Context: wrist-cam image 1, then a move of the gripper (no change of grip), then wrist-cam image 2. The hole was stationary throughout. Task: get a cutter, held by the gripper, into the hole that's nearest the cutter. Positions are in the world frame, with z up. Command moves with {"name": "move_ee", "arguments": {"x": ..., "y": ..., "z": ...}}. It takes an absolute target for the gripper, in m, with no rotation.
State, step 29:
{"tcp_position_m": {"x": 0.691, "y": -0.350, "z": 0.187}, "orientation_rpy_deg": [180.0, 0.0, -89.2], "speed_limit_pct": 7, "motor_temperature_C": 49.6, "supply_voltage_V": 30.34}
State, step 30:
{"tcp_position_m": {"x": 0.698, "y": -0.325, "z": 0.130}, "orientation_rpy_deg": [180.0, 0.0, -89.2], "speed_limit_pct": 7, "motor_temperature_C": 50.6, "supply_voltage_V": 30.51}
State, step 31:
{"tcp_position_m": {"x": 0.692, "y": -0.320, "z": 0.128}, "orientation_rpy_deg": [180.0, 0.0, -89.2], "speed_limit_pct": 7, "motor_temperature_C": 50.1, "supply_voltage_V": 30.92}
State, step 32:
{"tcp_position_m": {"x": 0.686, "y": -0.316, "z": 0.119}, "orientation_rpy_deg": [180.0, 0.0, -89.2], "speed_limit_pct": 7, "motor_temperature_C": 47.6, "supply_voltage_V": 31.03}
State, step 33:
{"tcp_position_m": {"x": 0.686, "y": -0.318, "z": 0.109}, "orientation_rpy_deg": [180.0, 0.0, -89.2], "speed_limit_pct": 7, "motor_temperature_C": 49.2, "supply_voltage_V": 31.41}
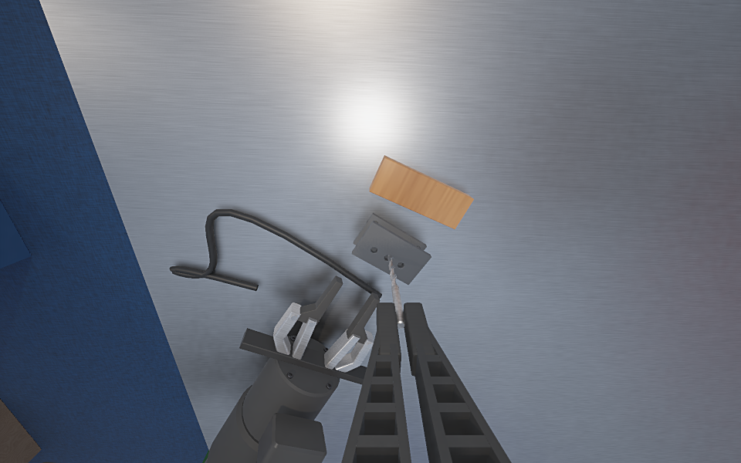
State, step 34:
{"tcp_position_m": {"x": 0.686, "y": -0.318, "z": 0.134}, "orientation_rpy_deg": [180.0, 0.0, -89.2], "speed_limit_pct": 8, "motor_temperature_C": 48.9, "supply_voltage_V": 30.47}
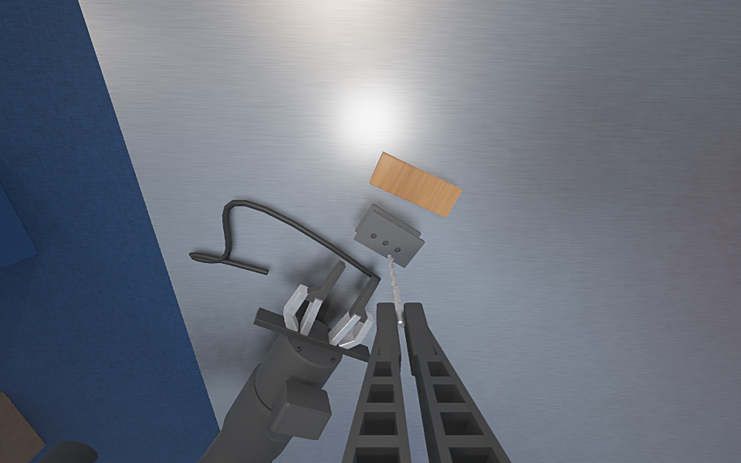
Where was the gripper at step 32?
{"x": 0.686, "y": -0.316, "z": 0.119}
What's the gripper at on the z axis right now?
0.134
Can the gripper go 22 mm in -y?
{"name": "move_ee", "arguments": {"x": 0.686, "y": -0.340, "z": 0.134}}
